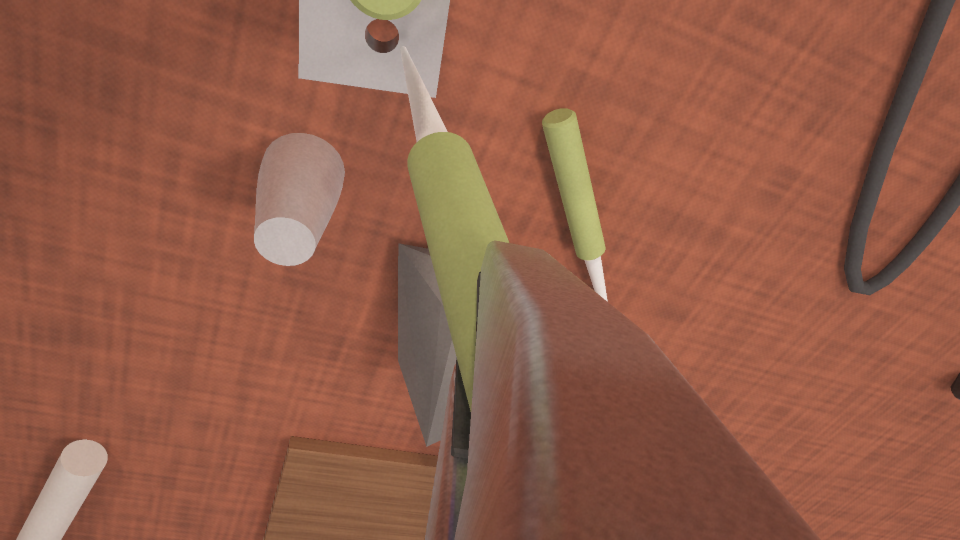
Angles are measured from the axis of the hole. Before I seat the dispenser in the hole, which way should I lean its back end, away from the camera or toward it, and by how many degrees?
Toward the camera, by 2 degrees.
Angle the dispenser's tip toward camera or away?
away
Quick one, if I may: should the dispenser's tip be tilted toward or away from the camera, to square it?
Away
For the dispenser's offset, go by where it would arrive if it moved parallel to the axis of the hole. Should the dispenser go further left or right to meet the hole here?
left
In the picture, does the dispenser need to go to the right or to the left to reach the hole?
It needs to go to the left.
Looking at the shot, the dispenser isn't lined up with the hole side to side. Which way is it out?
Right
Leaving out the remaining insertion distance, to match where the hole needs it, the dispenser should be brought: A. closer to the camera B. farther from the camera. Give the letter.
A
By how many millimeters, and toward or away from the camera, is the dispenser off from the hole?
0.8 mm away from the camera.
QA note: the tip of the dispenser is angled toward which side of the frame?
Left
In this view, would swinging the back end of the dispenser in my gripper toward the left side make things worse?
No
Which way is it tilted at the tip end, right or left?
left
